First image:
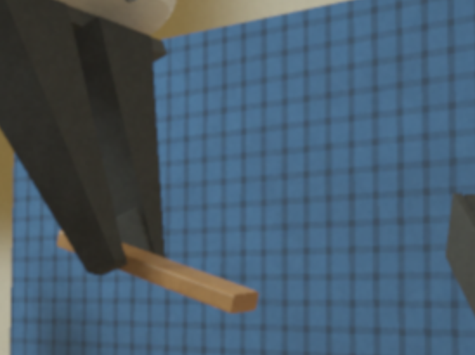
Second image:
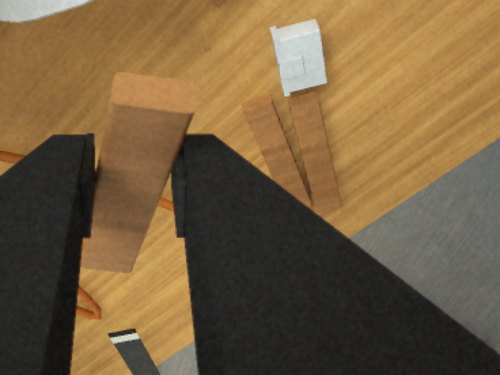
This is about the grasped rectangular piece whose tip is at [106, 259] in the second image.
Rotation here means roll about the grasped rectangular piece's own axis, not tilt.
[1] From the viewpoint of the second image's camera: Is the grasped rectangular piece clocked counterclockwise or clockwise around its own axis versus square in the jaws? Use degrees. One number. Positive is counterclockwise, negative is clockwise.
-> -4.2

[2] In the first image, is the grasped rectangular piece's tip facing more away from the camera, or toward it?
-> Toward

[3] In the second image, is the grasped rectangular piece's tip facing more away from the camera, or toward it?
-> Away

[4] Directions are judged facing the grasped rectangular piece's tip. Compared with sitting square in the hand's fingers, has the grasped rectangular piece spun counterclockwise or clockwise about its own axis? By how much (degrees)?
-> Counterclockwise, 4.2°

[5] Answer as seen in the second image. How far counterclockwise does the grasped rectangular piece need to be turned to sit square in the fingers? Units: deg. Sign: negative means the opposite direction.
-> +4.2

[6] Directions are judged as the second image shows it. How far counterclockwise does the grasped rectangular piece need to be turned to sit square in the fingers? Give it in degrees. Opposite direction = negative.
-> +4.2
